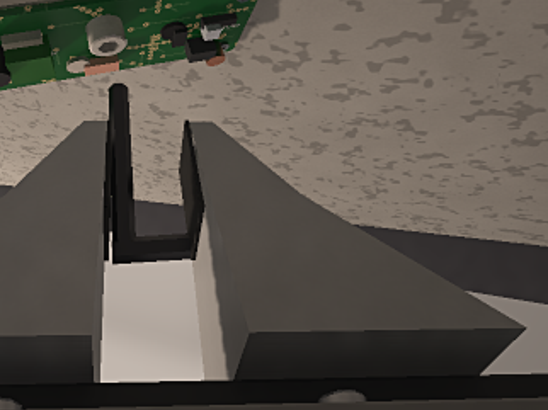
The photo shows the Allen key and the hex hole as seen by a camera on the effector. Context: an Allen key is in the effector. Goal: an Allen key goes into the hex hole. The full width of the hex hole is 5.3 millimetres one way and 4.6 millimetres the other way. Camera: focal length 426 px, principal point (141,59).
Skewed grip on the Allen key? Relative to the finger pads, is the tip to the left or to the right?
Left

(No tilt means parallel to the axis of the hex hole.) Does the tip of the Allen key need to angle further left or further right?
Further left

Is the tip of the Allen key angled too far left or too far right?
Too far right

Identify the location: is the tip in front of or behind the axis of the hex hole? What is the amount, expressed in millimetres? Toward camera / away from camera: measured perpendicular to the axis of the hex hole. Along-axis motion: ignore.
In front, 0.9 mm

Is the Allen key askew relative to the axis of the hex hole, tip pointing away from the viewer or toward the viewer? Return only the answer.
Away

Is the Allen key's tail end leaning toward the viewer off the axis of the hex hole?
Yes

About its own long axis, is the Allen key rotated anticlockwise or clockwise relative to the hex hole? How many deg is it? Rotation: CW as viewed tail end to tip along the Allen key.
Unclear from this view: probably between 2° clockwise and 38° anticlockwise. I'd look again from closer, or from another side.

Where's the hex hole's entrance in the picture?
(108,47)

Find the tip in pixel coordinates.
(118,86)

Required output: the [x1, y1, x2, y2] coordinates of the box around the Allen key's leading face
[108, 82, 127, 91]

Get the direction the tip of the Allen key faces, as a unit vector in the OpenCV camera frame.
[-0.06, -0.84, 0.54]

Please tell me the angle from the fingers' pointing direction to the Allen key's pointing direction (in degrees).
25°

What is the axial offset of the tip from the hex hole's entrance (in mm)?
11.2 mm

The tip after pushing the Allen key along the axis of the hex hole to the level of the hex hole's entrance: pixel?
(108,45)
